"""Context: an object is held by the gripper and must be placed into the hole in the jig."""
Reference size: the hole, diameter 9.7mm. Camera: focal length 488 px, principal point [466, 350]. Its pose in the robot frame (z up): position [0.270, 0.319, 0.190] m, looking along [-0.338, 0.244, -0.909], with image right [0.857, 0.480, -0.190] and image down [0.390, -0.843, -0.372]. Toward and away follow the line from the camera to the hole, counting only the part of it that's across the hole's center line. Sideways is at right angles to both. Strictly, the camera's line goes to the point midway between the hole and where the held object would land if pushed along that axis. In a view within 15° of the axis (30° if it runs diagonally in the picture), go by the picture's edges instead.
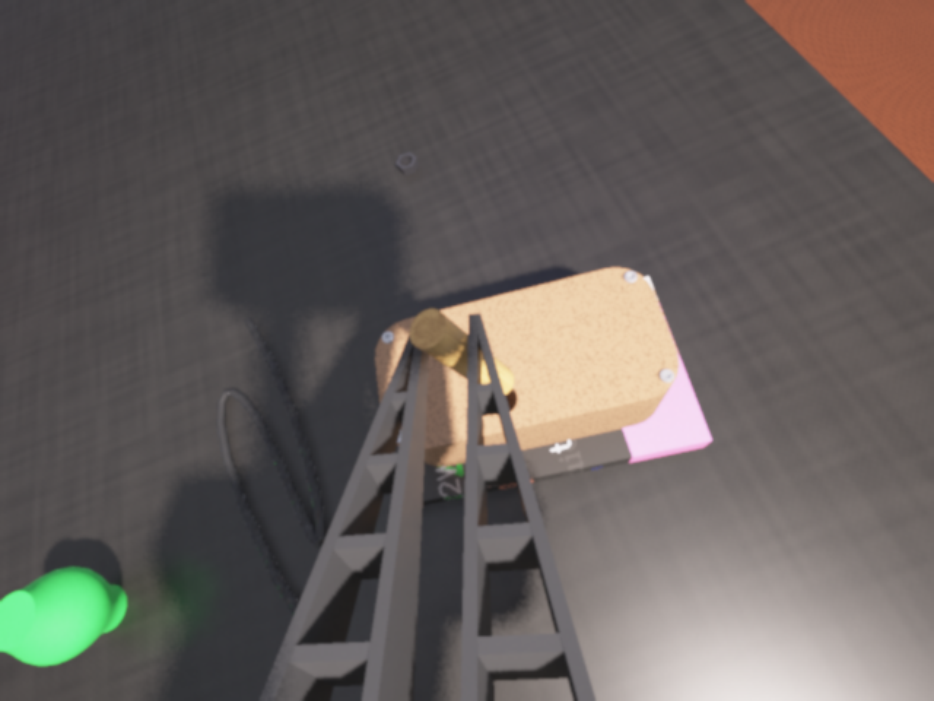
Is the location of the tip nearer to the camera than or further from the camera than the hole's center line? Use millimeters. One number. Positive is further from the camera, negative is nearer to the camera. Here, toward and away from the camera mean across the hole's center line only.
-1.2
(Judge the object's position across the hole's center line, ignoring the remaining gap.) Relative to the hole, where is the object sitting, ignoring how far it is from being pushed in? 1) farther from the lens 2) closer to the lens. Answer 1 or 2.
2
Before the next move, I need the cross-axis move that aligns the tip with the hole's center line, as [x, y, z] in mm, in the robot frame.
[-1.7, -0.2, 0.0]
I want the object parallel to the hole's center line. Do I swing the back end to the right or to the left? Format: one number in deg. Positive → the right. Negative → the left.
14
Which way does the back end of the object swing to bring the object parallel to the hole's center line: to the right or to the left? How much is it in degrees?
Right, 14°
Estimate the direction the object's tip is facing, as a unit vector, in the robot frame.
[0.23, 0.13, -0.96]
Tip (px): [498, 381]
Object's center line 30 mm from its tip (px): [446, 342]
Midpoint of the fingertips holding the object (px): [448, 323]
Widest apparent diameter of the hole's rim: 31 px
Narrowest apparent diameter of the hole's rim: 30 px
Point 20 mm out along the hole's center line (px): [493, 378]
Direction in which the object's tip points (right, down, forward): [0.44, 0.34, 0.83]
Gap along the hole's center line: 19.8 mm
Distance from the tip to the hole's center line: 1.7 mm
